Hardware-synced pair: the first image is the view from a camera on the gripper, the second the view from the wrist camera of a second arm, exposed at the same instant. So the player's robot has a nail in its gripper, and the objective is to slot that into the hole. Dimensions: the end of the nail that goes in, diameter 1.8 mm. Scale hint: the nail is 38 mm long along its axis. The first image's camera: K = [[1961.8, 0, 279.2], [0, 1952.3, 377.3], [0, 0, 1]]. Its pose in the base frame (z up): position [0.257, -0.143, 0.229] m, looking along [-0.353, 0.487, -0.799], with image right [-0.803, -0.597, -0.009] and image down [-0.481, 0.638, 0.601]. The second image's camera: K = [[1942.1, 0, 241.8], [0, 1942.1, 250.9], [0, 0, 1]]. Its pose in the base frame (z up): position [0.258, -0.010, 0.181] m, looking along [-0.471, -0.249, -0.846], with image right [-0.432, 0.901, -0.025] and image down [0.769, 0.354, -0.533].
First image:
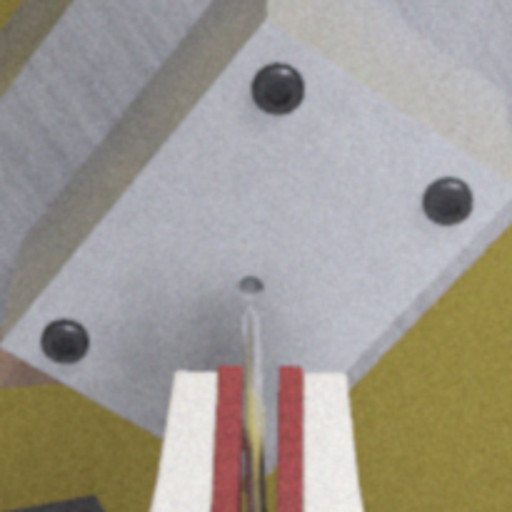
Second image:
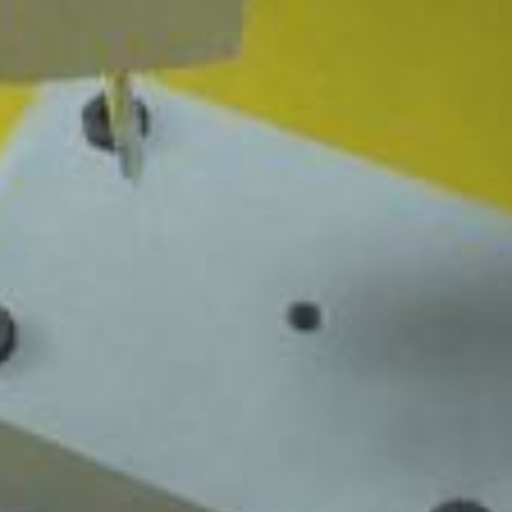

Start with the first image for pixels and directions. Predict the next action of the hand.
Tilt the nail's back end 2° to the left, pivoting on its tip. Shift the nail 12.0 mm further from the camera. Then push it straight in.
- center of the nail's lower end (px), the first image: [250, 306]
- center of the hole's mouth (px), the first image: [250, 287]
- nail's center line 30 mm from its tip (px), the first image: [255, 497]
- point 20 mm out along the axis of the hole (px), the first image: [246, 396]
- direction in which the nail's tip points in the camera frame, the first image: [-0.03, -0.58, 0.81]
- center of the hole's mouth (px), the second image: [306, 315]
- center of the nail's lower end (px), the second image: [135, 187]
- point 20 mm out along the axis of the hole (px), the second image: [307, 171]
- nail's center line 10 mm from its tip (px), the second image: [120, 96]
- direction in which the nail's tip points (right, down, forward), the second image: [0.05, 0.56, 0.83]
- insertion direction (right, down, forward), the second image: [0.03, 0.53, 0.85]
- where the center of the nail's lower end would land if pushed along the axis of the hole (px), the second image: [154, 337]
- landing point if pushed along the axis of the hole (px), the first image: [254, 195]
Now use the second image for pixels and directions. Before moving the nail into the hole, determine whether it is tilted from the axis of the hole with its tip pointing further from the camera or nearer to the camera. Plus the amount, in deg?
nearer, 2°
